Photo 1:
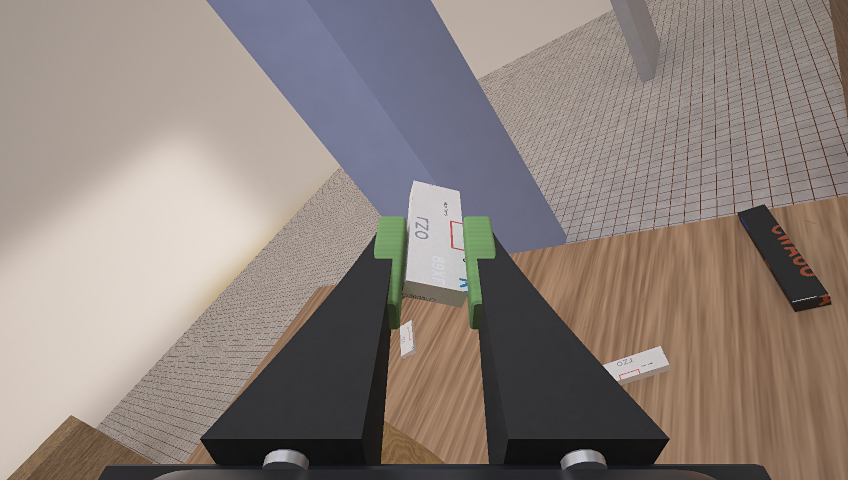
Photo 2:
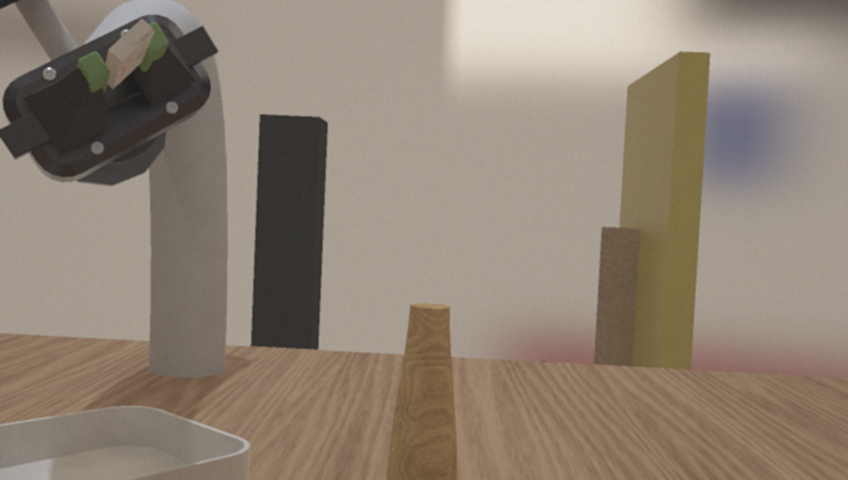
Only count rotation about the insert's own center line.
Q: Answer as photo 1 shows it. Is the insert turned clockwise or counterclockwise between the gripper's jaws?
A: Clockwise
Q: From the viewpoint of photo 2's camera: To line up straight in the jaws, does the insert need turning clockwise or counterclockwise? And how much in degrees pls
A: Clockwise, 15°
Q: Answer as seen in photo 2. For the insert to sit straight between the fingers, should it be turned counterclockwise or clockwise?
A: Clockwise
